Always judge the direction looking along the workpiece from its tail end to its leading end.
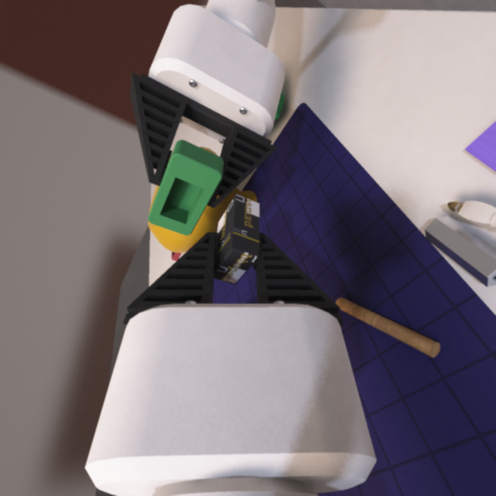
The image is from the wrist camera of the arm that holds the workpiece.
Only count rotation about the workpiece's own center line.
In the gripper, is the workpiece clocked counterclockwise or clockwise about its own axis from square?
clockwise
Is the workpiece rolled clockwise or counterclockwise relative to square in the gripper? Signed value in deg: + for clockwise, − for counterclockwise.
+25
